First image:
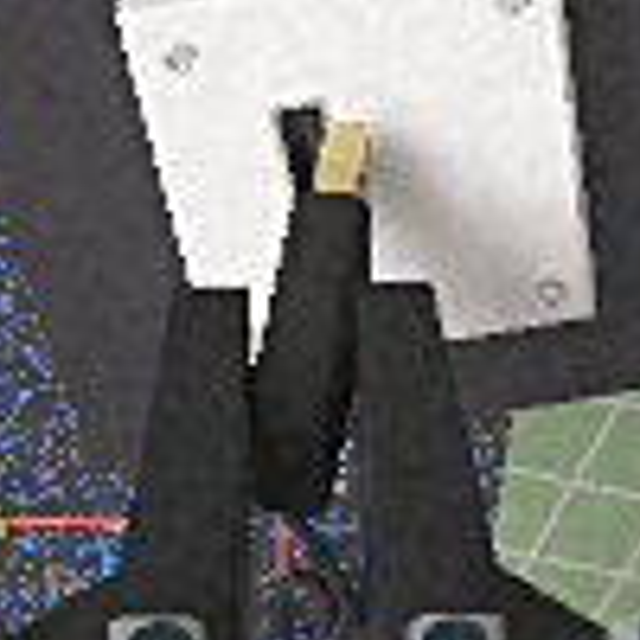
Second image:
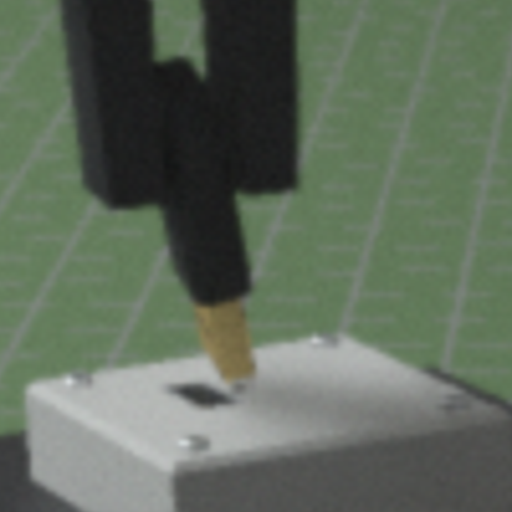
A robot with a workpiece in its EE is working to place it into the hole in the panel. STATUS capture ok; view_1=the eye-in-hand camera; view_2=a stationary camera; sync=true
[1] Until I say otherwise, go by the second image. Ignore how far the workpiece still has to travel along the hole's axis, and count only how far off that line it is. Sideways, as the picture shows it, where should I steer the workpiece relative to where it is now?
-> Further left
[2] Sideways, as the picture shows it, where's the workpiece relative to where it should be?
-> Too far right
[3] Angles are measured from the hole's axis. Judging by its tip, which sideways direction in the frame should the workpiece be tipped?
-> Left
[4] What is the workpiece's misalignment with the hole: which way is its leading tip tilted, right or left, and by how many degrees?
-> Right, 7 degrees
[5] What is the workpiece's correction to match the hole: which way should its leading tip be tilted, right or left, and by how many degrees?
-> Left, 7 degrees
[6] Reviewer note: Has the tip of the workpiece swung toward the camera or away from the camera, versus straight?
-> The tip has swung 14° away from the camera.
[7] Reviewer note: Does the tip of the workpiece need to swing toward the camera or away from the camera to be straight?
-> The tip needs to swing 14° toward the camera.
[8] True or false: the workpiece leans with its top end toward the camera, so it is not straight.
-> True
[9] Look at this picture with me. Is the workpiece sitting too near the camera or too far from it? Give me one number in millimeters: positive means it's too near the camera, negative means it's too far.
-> -2.3 mm
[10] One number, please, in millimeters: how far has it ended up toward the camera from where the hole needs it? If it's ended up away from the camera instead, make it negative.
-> -2.3 mm
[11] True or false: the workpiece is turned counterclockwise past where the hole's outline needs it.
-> False
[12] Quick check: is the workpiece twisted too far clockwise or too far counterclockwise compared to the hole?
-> clockwise
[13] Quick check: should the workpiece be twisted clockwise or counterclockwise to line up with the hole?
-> counterclockwise
